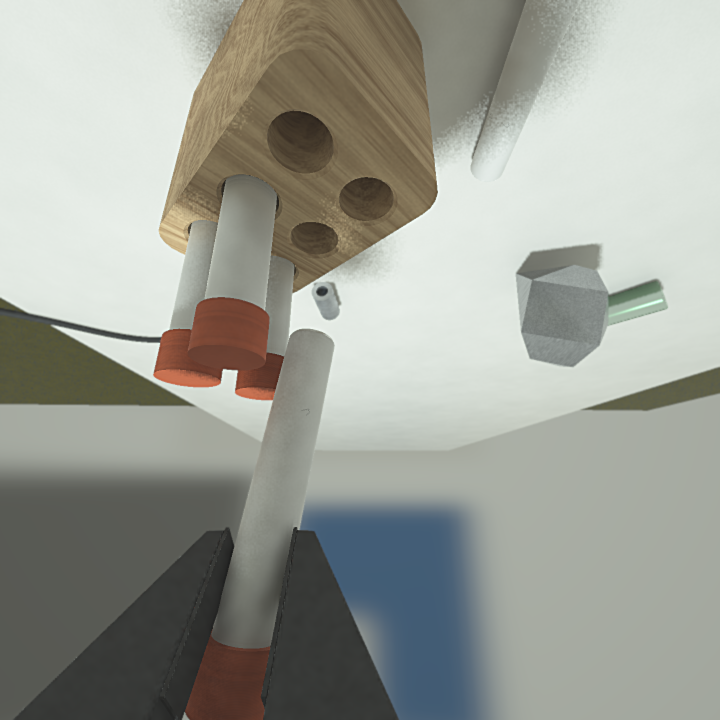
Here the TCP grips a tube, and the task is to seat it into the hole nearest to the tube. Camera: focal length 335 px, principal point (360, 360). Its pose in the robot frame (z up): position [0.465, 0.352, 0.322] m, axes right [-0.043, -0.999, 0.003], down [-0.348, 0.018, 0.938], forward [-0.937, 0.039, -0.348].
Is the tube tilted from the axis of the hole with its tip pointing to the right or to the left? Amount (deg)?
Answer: 9° right
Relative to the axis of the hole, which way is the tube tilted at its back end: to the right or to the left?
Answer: Left
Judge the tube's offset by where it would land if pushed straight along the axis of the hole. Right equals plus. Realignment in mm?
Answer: -1 mm
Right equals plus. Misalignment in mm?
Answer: 1 mm
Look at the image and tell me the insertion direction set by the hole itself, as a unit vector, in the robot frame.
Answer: [0.00, 0.00, -1.00]
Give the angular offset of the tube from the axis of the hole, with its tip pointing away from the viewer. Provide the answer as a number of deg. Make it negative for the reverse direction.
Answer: 4
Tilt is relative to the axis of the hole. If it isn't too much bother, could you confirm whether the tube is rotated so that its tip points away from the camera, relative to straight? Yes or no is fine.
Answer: Yes
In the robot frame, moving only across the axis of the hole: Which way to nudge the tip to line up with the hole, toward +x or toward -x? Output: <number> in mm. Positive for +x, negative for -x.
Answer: 5
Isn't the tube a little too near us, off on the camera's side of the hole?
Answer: No
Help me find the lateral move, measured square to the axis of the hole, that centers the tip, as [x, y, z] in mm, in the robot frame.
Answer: [5.2, 0.1, 0.0]
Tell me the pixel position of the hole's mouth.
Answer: (314, 241)
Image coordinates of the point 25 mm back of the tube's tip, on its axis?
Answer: (294, 422)
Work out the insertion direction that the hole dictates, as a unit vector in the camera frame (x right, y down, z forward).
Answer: [0.00, -0.94, 0.35]
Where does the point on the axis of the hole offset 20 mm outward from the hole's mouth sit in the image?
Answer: (311, 298)
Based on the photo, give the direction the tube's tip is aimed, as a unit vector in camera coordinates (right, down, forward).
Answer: [0.14, -0.89, 0.43]
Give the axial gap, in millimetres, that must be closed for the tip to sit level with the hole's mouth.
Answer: 31 mm
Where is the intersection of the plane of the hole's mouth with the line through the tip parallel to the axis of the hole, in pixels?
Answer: (317, 252)
